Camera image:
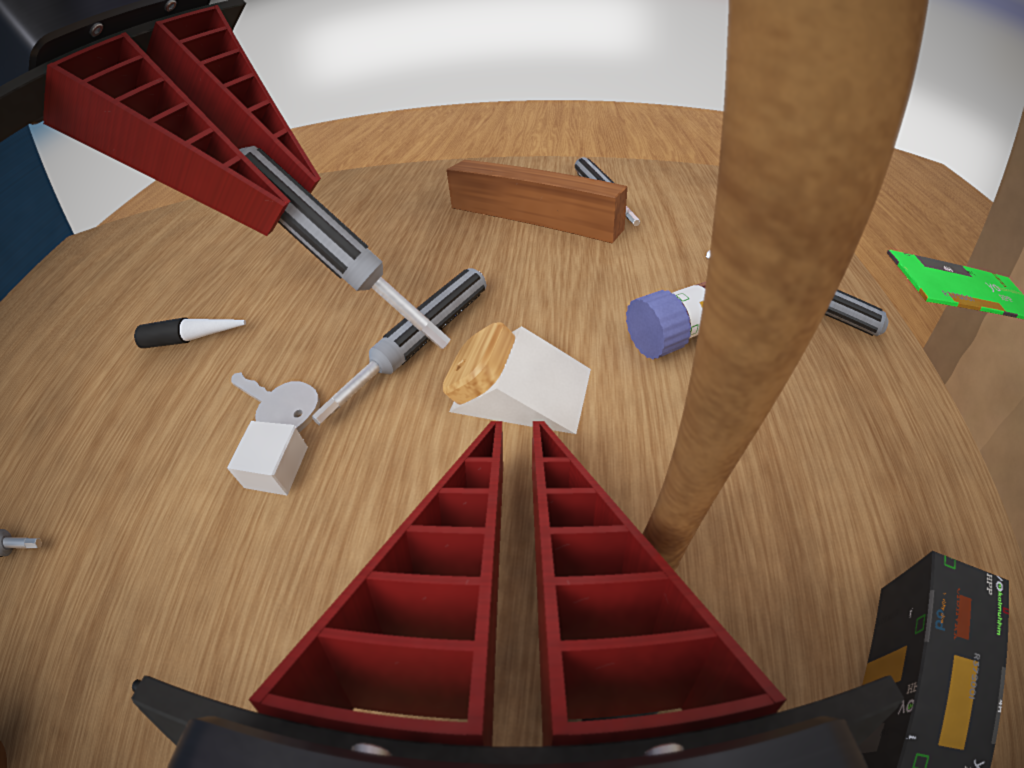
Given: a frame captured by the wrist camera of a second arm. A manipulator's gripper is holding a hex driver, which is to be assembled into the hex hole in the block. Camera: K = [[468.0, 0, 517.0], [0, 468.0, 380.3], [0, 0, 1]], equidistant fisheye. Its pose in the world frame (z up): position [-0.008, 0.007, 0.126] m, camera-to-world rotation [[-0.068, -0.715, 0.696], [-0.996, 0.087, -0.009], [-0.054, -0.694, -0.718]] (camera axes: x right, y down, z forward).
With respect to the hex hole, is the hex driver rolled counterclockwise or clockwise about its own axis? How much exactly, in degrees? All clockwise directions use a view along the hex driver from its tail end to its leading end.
Can't tell exactly from this view: somewhere between 9° clockwise and 25° counterclockwise. I'd look again from closer, or from another side.

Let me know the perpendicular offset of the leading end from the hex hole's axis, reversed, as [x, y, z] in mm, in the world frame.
[0.9, 2.2, -2.0]

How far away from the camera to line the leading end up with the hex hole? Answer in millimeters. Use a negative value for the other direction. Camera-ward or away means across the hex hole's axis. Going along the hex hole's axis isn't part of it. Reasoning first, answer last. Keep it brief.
Leading end at (446, 344), hex hole at (460, 364)
Gap along the axis ≈ 9.4 mm
Pushed straight in, it lands at (465, 362)
Its miss has a component of 2.0 px toward the camera
Scale that way ≈ 0.84 px/mm
Offset = 2.0 / 0.84 = 2.4 mm
=> 2.4

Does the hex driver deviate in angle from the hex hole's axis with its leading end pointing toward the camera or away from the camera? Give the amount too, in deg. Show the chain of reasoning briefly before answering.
If it were straight, the hex driver would be seen about 76° from end-on
It's seen about 80° from end-on
Its tail end leans 80 - 76 = 4° away from the camera, so its leading end points toward the camera
=> toward, 4°

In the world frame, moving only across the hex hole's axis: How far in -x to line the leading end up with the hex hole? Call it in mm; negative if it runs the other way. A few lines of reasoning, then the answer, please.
Move down in the image ≈ 2.0 mm, along [-0.52, 0.73, -0.45]
Move away from the camera ≈ 2.4 mm, along [0.83, 0.30, -0.48]
x: 2.0 × -0.52 + 2.4 × 0.83 = 1.0 mm
=> -1.0

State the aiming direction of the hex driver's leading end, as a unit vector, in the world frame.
[-0.26, -0.64, -0.72]

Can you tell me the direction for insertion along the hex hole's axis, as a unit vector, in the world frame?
[-0.21, -0.62, -0.76]

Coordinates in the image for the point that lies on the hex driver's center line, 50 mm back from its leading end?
(337, 247)

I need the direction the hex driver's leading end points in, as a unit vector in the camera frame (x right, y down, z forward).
[0.70, 0.63, 0.34]

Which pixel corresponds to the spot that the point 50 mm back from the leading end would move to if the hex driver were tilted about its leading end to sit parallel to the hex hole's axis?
(337, 245)
